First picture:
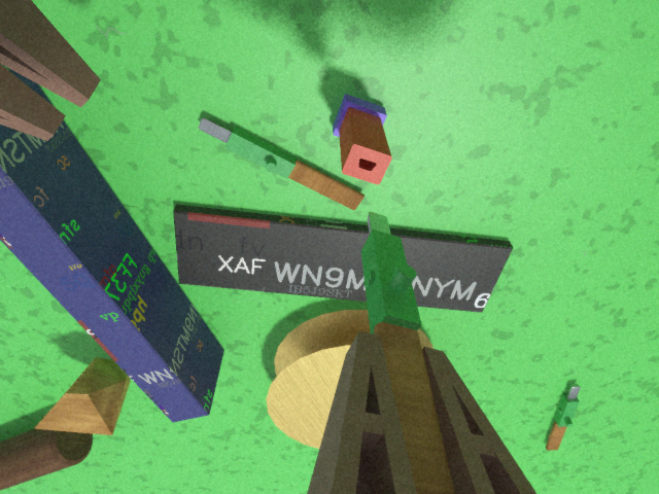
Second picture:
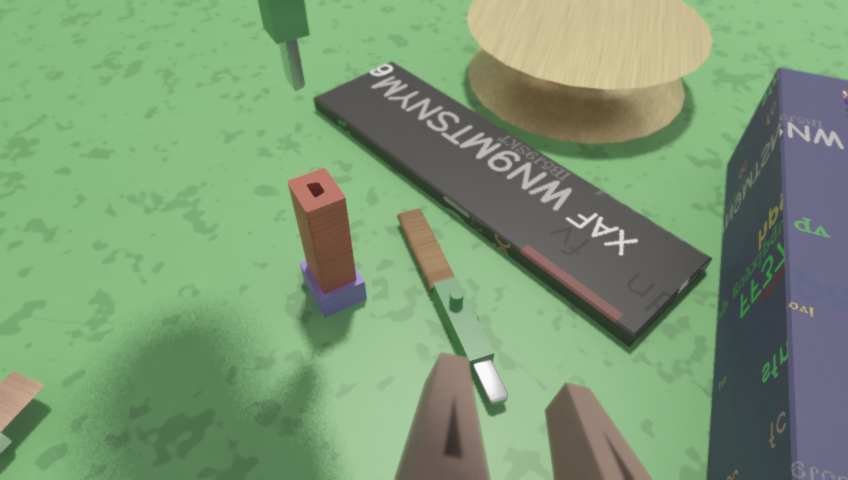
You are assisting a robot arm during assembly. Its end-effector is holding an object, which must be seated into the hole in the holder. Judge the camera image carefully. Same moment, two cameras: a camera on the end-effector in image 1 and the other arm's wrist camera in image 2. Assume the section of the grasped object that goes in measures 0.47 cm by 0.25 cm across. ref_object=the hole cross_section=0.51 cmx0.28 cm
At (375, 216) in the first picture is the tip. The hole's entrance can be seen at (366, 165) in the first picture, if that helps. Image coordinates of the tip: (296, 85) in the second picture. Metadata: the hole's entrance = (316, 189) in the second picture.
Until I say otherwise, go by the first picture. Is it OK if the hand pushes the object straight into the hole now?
Yes. It's lined up and straight, so guide it straight in.
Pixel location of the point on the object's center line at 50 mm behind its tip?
(410, 414)
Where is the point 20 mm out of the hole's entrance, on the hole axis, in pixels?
(373, 202)
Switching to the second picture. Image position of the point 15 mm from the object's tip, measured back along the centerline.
(281, 7)
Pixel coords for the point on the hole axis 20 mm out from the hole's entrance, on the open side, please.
(302, 114)
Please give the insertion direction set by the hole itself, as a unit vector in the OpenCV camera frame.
[0.00, 0.67, 0.74]
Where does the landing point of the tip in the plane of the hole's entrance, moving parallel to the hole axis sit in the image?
(316, 189)
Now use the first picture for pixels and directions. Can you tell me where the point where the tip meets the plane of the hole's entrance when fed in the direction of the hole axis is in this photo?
(366, 165)
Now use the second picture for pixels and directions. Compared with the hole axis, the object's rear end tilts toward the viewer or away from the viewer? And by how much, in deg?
0.0°
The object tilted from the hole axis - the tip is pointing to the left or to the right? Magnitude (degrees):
0.0°
